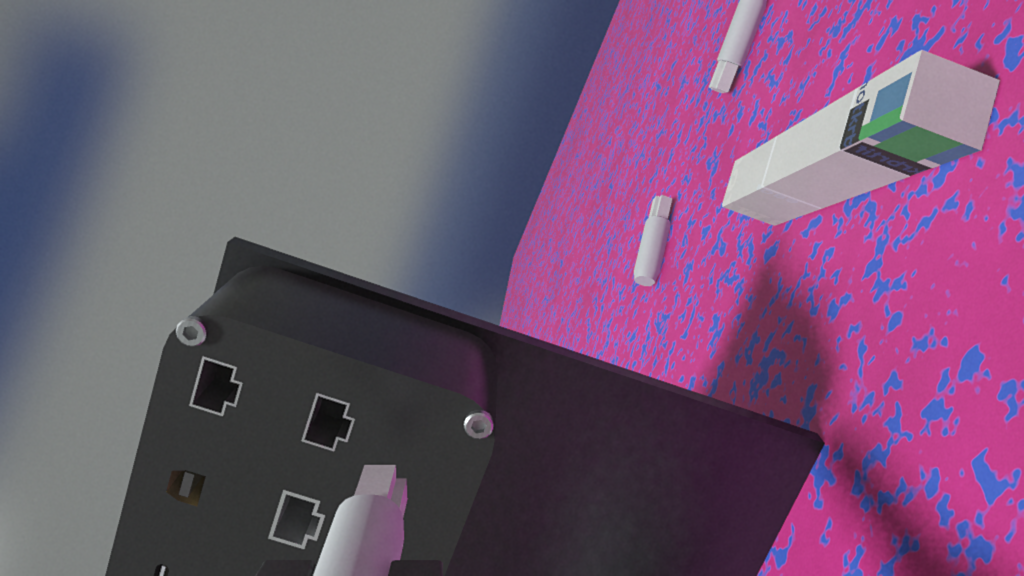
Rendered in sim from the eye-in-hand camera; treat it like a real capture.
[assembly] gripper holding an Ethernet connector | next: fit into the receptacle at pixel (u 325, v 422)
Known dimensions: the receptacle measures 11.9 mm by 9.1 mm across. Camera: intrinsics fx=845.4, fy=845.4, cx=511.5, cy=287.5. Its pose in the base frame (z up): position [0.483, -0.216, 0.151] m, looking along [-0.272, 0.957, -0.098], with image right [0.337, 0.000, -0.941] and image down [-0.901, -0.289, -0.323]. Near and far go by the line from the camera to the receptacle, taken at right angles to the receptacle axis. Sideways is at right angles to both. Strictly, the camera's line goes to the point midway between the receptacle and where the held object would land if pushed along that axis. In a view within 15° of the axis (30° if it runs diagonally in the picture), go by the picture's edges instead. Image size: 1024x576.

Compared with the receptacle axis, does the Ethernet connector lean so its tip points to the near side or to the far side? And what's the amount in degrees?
0 deg
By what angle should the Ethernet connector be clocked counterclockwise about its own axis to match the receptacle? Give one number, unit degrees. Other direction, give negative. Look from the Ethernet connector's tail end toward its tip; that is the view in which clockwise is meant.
-20
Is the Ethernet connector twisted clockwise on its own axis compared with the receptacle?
no
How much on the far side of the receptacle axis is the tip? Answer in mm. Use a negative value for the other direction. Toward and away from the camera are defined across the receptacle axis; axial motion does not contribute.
1.4
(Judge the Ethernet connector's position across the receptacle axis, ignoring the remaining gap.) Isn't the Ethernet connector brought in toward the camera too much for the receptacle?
No
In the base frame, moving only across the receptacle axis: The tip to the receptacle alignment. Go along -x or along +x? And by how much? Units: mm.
+x, 2.0 mm
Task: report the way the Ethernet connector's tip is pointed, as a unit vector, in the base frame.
[0.00, 1.00, 0.00]
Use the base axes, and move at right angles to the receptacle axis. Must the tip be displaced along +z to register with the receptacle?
yes
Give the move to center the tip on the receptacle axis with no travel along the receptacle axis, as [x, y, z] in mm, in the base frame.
[2.0, 0.0, 16.8]
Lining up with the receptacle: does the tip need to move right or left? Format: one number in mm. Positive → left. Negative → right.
16.9
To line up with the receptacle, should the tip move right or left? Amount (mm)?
left, 16.9 mm
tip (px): [381, 488]
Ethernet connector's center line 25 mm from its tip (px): [361, 557]
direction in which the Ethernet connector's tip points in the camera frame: [0.00, -0.29, 0.96]
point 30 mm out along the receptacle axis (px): [293, 489]
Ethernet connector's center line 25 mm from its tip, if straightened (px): [361, 557]
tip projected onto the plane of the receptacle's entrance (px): [392, 451]
